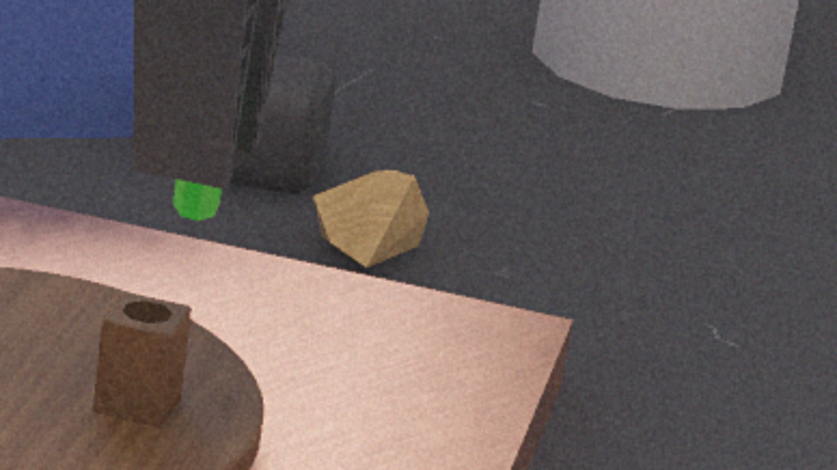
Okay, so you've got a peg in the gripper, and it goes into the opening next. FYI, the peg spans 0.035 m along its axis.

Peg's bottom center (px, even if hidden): (196, 205)
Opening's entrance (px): (147, 312)
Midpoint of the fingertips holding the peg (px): (196, 157)
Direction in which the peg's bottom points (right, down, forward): [0.01, 0.70, 0.71]
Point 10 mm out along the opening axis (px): (152, 265)
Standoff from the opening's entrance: 23.8 mm
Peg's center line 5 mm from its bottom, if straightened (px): (199, 181)
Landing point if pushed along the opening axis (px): (182, 319)
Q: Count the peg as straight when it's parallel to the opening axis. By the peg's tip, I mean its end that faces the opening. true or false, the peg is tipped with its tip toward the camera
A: false
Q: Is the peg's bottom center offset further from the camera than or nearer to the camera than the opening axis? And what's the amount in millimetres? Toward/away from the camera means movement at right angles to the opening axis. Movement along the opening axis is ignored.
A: 1.2 mm nearer
